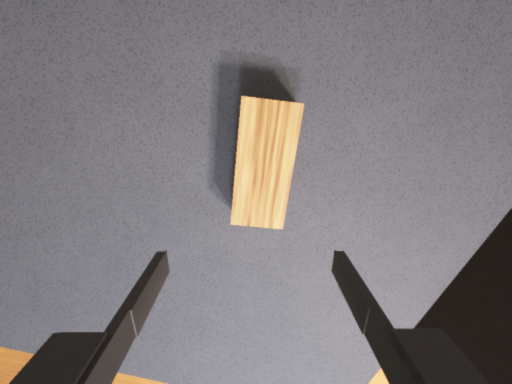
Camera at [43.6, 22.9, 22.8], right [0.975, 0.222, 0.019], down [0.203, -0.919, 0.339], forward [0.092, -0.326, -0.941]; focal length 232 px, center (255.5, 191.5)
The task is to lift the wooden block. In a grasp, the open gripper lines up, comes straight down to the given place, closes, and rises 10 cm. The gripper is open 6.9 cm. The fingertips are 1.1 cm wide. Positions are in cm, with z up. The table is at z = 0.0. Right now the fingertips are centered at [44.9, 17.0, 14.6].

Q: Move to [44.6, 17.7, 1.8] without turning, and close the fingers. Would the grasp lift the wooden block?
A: No
